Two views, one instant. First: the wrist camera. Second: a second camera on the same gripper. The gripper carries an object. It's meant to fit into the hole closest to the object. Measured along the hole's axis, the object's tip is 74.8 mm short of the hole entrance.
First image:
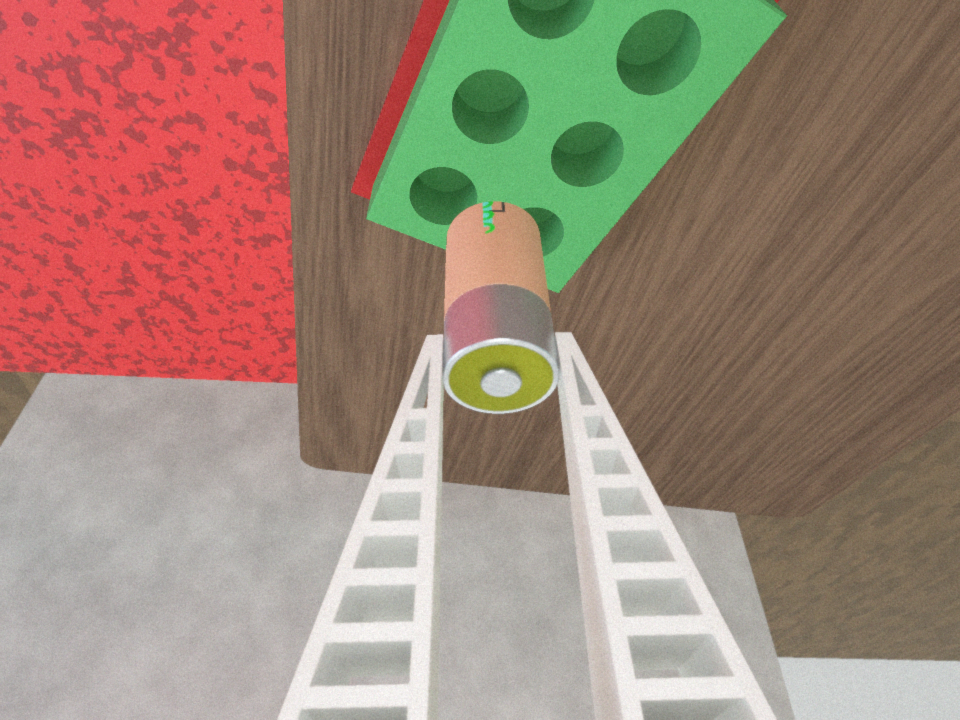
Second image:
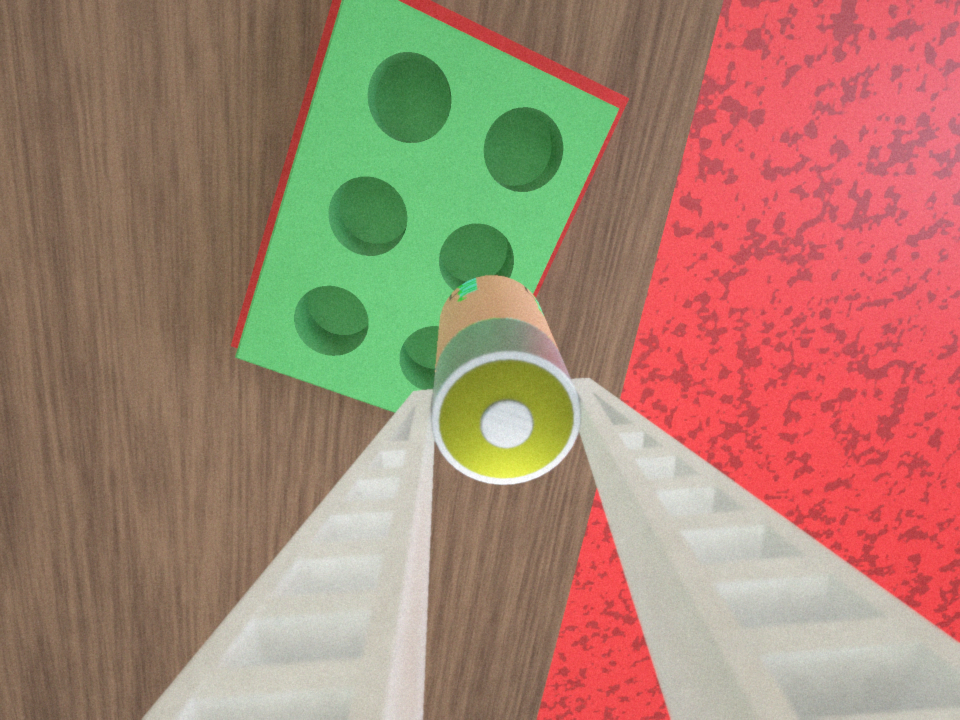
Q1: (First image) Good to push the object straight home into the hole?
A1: Yes. It's lined up and straight, so slide it straight in.
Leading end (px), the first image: [493, 240]
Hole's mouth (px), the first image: [490, 108]
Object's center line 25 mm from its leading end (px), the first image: [496, 302]
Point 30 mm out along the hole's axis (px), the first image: [491, 153]
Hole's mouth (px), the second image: [476, 261]
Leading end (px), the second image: [491, 325]
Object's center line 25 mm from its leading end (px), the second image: [497, 364]
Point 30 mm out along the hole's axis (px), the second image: [481, 281]
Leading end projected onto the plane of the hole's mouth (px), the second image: [476, 262]
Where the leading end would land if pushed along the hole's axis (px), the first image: [490, 108]
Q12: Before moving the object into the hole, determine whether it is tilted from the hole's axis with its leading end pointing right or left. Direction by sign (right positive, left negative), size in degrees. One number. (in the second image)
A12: 1
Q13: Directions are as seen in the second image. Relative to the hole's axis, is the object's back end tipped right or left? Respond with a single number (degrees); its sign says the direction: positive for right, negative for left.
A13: -1
